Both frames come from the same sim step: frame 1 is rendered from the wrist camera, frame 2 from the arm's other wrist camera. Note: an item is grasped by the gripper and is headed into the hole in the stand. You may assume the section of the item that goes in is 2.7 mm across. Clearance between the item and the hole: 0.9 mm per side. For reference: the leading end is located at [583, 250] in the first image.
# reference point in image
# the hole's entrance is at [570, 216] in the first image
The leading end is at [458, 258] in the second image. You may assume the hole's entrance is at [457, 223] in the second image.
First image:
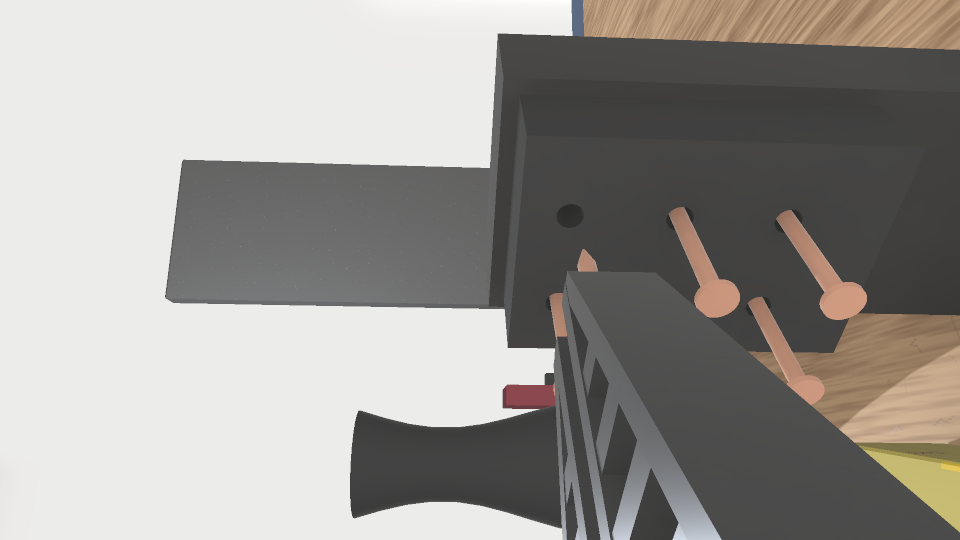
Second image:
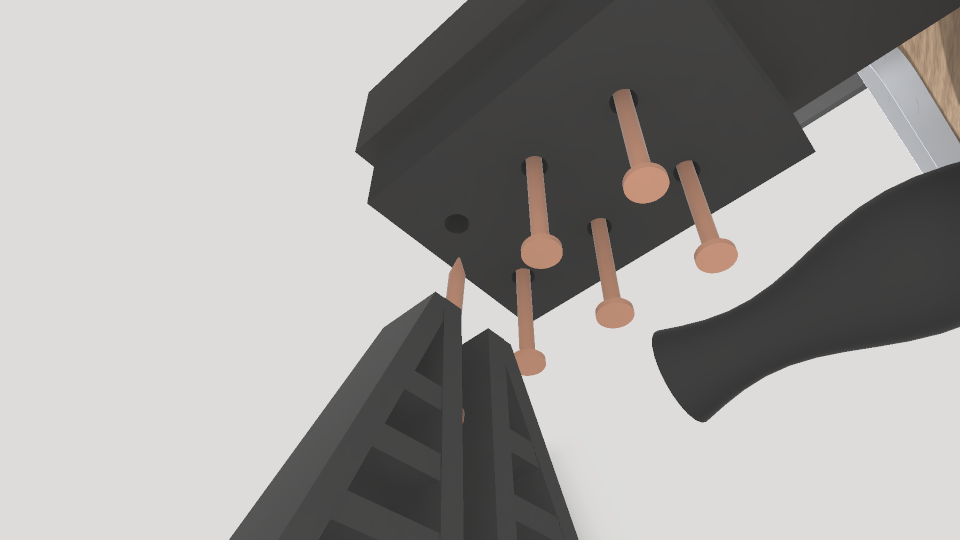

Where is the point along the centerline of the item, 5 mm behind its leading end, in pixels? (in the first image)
[587, 269]

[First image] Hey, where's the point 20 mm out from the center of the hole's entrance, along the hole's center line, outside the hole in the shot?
[588, 294]

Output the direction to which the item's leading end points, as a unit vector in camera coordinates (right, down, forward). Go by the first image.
[0.00, -0.56, 0.83]

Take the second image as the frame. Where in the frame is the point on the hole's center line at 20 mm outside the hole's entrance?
[453, 307]

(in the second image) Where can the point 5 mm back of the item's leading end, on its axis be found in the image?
[456, 279]

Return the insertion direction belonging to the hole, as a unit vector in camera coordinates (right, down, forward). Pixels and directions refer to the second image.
[0.00, -0.69, 0.72]

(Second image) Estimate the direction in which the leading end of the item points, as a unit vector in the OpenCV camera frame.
[0.05, -0.69, 0.73]

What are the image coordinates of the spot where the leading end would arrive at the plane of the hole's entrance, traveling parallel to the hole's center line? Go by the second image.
[460, 221]

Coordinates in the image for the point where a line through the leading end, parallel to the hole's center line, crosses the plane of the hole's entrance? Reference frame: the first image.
[575, 216]

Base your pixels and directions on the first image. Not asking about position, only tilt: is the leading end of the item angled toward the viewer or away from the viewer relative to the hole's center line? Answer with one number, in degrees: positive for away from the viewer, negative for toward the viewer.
3

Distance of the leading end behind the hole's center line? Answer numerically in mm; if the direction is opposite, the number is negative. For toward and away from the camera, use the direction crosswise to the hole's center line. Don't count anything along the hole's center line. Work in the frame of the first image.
0.2

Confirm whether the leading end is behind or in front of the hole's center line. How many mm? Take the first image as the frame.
0.2 mm behind

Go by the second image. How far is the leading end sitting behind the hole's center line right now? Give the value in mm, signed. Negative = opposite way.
-0.6

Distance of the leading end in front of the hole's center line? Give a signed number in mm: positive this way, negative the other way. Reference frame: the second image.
0.6
